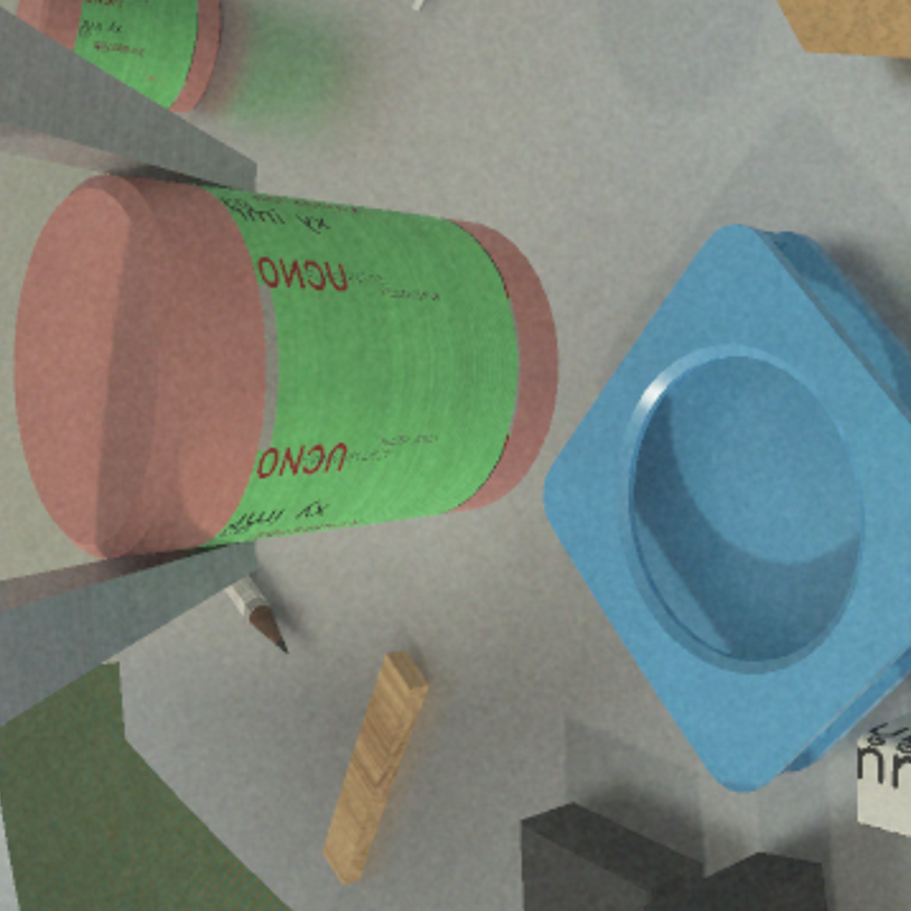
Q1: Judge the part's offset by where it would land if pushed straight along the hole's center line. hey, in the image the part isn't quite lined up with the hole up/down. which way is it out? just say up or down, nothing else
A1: up

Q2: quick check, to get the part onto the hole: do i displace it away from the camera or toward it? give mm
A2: toward the camera, 26.7 mm

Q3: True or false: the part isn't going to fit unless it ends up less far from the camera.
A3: True

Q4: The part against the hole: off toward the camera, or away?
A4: away

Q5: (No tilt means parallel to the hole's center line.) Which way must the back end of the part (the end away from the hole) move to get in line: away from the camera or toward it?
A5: Away from the camera

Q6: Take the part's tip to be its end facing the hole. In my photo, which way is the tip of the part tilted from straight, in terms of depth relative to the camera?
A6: Away from the camera
